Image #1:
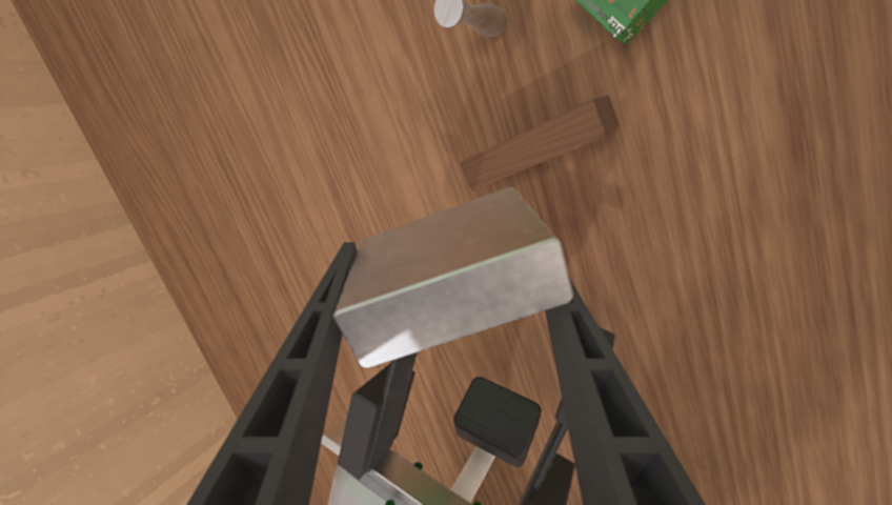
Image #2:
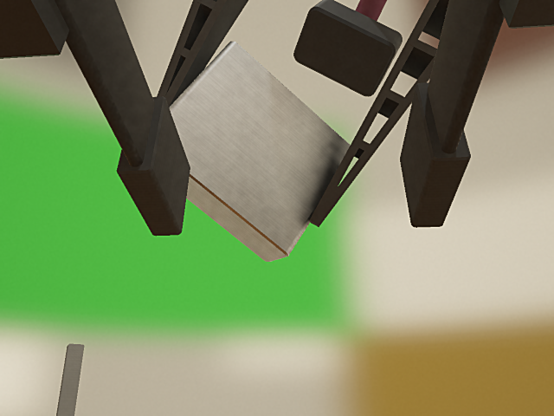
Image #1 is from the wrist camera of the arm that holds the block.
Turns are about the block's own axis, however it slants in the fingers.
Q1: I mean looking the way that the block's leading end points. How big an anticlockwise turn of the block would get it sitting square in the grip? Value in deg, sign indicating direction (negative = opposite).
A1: -19
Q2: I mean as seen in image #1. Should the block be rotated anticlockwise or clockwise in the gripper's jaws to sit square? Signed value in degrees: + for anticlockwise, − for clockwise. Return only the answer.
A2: -19
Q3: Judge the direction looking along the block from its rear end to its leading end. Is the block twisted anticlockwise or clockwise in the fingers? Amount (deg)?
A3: Anticlockwise, 19°
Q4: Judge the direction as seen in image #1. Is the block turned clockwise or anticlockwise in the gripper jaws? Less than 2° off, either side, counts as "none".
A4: Anticlockwise
